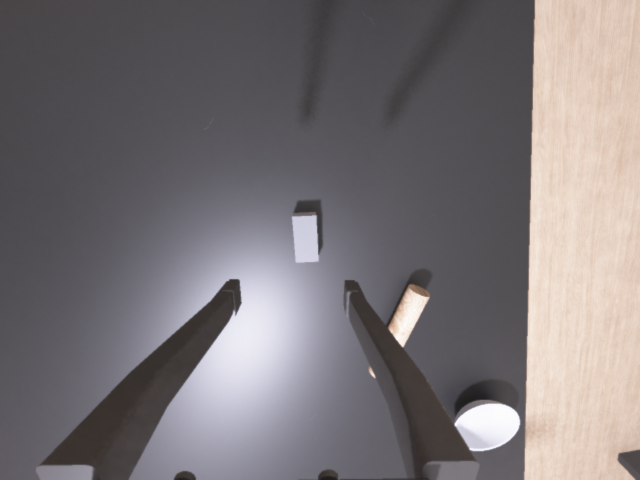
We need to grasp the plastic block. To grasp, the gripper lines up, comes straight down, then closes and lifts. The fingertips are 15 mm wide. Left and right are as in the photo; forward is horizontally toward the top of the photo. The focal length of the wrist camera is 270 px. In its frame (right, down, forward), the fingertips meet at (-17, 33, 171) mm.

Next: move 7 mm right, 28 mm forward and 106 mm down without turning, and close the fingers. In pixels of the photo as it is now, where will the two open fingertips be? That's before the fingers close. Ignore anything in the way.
(273, 208) and (340, 209)

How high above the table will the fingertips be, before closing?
19 mm

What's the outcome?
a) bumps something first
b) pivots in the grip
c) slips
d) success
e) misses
e

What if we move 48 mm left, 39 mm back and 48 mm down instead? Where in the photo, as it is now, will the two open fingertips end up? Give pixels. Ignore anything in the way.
(203, 303) and (280, 303)

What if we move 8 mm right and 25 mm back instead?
(257, 325) and (354, 325)

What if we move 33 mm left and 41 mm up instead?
(149, 336) and (284, 336)

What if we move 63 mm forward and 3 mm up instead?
(228, 192) and (347, 194)

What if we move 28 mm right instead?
(285, 291) and (387, 291)

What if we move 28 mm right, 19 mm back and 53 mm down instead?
(292, 278) and (369, 279)

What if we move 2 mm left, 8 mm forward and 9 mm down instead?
(239, 273) and (339, 274)

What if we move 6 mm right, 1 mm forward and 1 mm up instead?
(250, 290) and (353, 291)
